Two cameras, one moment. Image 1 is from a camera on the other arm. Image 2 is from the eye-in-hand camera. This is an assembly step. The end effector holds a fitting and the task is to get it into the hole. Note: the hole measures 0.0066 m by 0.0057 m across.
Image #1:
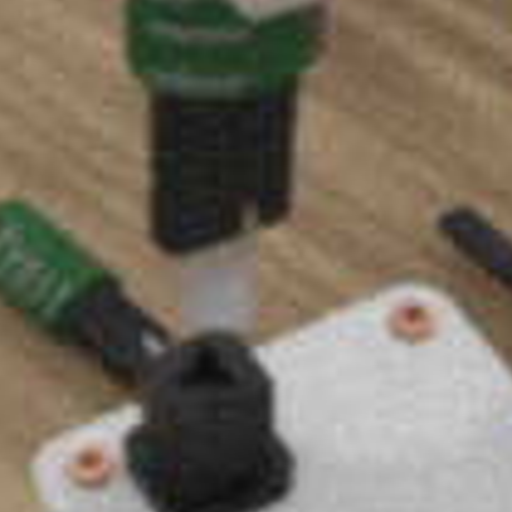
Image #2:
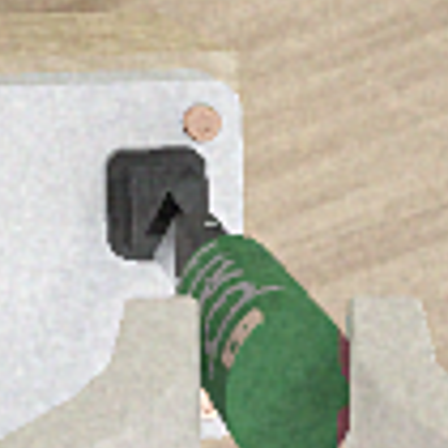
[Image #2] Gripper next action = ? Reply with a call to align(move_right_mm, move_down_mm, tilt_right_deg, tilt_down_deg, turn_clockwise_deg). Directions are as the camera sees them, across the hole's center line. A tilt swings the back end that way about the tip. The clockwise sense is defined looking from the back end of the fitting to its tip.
align(-0.1, -1.3, -4, -5, 0)

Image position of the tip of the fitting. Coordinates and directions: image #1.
[216, 317]

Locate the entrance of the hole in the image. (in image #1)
[205, 371]

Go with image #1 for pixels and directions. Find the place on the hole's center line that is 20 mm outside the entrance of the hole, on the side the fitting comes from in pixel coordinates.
[200, 212]

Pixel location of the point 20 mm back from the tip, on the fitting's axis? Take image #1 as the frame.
[222, 131]

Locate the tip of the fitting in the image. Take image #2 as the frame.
[177, 240]

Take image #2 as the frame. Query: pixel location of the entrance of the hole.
[169, 220]

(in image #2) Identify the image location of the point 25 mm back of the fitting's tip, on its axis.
[224, 302]

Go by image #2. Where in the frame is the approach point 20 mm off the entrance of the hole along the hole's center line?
[192, 251]

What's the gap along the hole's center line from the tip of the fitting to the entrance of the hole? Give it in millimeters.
6.4 mm

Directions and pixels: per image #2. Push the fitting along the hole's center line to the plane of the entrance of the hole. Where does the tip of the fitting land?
[170, 230]

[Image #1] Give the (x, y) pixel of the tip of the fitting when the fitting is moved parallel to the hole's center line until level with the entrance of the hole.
[217, 365]

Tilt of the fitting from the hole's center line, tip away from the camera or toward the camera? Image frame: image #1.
Toward
